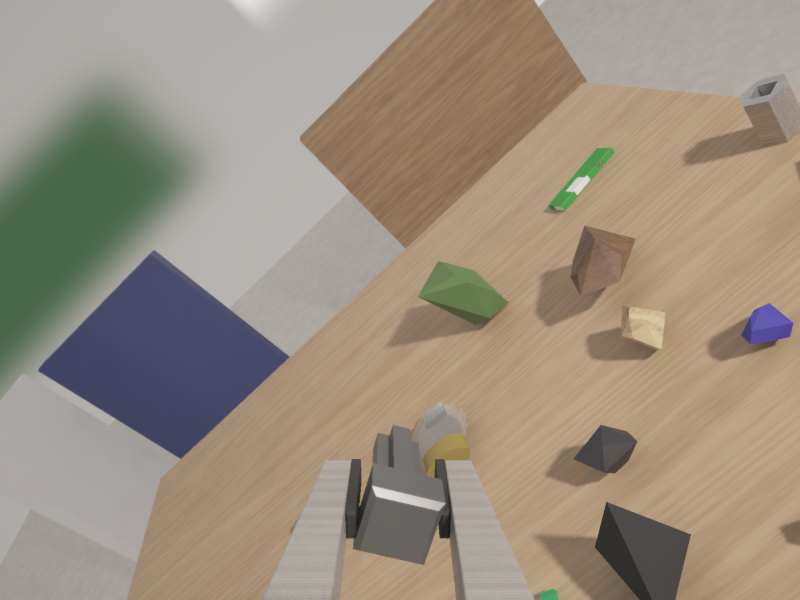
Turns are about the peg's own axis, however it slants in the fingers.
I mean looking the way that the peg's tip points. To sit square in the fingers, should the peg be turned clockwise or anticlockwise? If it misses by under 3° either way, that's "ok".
Anticlockwise

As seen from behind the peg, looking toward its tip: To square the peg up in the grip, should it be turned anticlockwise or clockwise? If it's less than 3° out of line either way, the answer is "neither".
Anticlockwise

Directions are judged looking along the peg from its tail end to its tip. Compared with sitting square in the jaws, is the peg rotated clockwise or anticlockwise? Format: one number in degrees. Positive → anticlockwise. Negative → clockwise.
-16
